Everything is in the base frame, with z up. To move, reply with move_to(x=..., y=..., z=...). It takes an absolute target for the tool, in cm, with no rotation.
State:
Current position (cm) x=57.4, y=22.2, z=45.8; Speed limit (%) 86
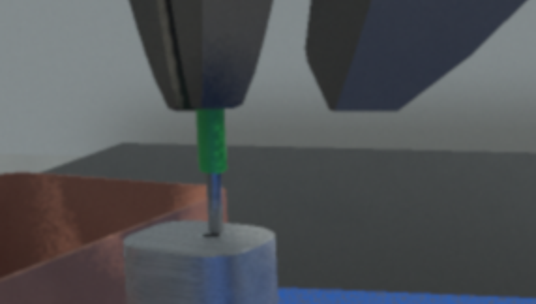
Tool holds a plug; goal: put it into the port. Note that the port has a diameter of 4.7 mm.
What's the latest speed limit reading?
86%

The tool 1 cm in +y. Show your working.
Now at x=57.4, y=22.2, z=45.8
Move by x=0.0, y=1.0, z=0.0
x: 57.4 + 0.0 = 57.4
y: 22.2 + 1.0 = 23.2
z: 45.8 + 0.0 = 45.8
Final answer: move_to(x=57.4, y=23.2, z=45.8)
